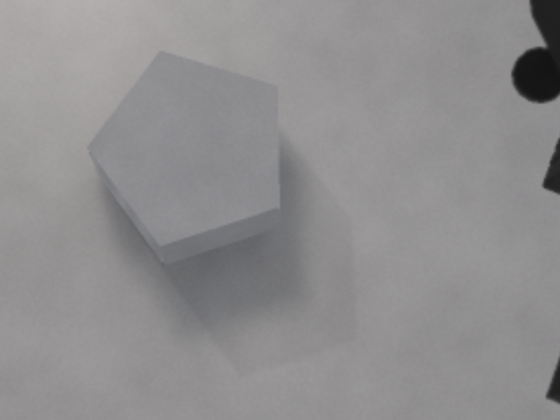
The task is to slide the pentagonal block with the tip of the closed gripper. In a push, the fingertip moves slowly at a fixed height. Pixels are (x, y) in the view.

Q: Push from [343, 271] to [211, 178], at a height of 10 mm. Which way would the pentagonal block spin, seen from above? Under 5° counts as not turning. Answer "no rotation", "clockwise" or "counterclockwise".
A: no rotation

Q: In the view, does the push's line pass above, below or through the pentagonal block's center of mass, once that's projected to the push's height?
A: Through it

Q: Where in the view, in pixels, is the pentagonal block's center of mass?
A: [193, 160]

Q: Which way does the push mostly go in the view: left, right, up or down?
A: left
